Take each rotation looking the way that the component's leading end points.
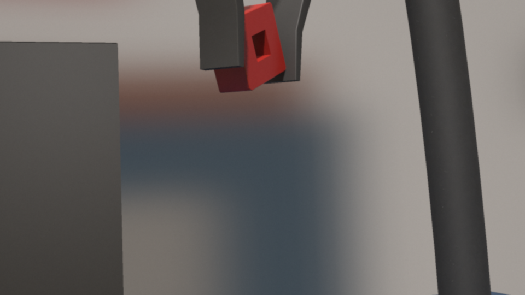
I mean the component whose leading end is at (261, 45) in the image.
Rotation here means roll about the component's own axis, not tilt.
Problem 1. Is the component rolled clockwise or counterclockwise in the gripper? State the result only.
clockwise
